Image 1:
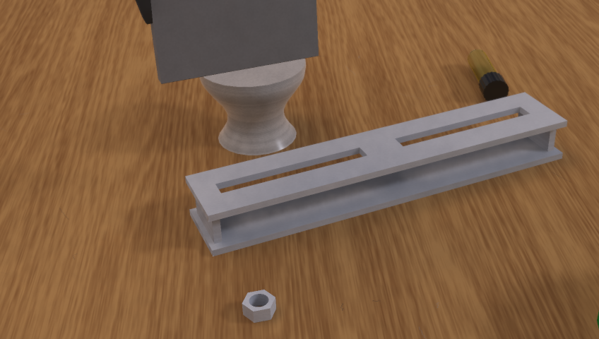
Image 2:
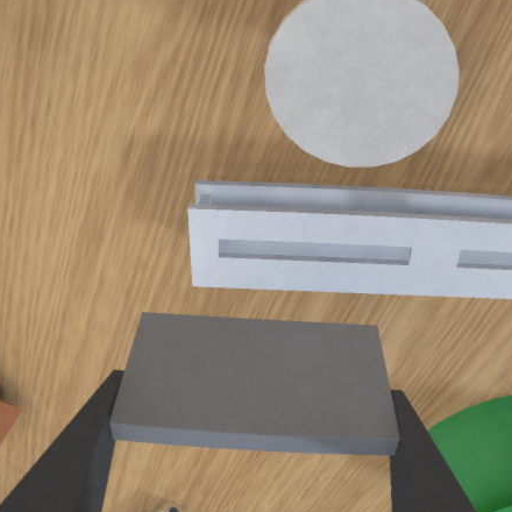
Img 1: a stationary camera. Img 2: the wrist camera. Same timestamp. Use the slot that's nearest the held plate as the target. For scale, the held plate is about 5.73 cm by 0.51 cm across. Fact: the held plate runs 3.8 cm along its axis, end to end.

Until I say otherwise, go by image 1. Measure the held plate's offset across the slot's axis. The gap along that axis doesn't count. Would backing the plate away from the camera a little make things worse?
Yes
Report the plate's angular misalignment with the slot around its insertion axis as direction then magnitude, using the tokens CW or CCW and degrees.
CW 2
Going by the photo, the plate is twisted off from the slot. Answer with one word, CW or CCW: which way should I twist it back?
CCW
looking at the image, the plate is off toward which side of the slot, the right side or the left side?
the left side
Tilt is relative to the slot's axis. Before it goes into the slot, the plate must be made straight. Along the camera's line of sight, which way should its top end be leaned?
Toward the camera
